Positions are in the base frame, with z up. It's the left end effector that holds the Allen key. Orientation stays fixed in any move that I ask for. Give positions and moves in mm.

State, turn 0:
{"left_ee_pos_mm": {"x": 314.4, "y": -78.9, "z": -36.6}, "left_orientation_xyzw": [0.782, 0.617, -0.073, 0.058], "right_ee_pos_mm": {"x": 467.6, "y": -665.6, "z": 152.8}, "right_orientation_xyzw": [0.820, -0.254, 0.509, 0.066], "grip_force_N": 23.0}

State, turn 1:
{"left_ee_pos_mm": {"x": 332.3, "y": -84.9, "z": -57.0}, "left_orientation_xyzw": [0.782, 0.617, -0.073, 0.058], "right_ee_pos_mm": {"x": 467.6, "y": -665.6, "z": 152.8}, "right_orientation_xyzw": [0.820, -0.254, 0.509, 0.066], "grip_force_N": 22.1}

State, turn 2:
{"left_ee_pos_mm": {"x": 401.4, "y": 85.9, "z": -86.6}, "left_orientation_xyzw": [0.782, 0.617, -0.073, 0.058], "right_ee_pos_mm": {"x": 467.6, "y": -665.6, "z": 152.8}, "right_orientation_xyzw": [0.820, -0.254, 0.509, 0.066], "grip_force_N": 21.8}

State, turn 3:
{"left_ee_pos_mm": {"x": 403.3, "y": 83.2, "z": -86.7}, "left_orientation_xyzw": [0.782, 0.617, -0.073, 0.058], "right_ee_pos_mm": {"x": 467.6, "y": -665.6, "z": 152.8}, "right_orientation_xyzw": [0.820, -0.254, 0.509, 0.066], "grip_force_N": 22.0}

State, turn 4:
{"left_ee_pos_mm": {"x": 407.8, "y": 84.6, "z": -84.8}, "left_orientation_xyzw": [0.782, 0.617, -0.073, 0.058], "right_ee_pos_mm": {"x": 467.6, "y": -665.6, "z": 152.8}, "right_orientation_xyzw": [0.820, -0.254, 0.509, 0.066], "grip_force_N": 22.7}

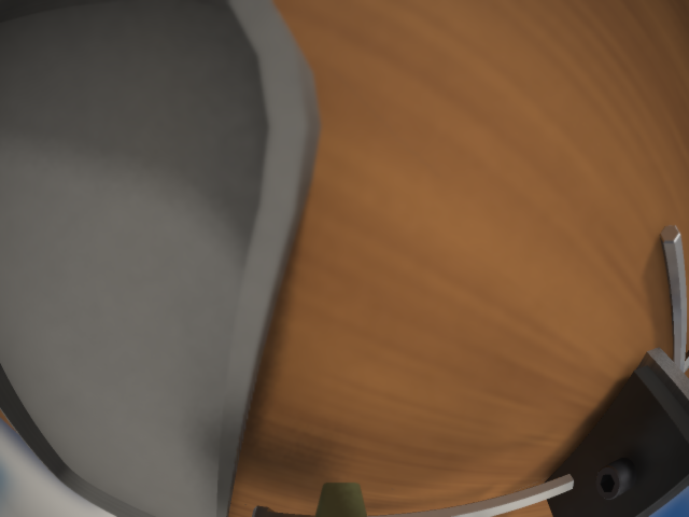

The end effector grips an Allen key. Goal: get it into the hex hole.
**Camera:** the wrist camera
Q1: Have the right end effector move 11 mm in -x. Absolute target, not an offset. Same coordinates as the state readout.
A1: {"x": 456.6, "y": -665.6, "z": 152.8}
